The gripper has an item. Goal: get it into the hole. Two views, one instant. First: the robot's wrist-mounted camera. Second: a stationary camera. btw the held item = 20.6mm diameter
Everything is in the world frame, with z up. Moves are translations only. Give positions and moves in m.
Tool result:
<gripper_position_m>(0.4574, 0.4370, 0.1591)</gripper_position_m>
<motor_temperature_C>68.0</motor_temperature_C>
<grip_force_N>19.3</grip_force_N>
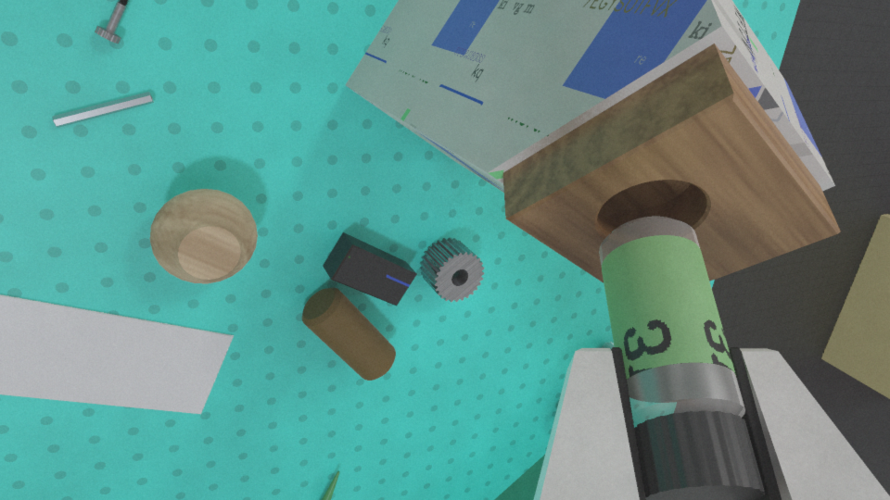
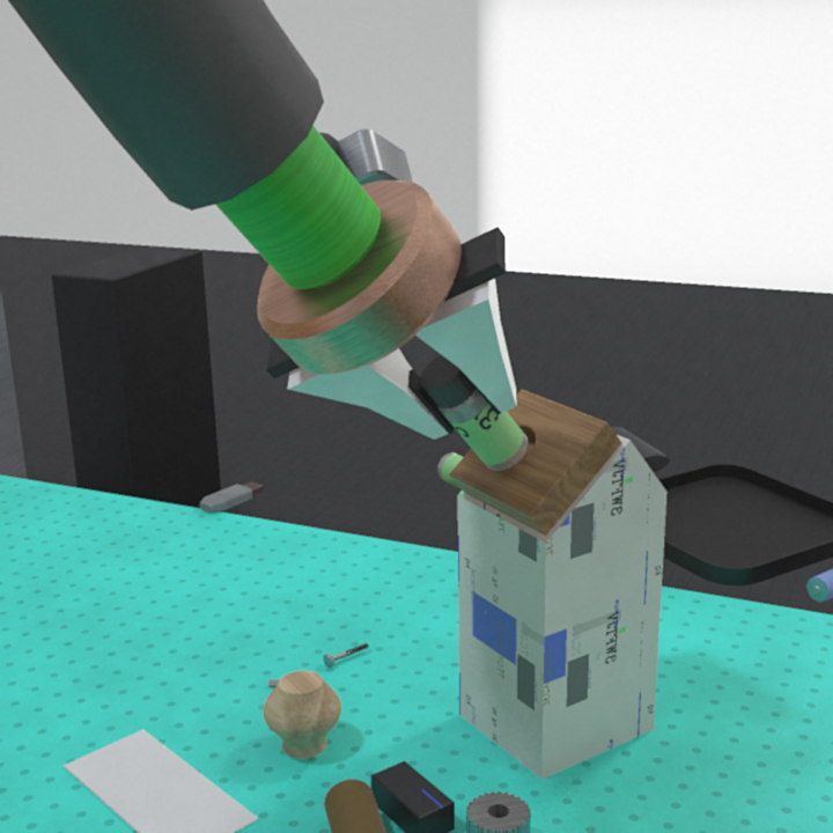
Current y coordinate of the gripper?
0.4370
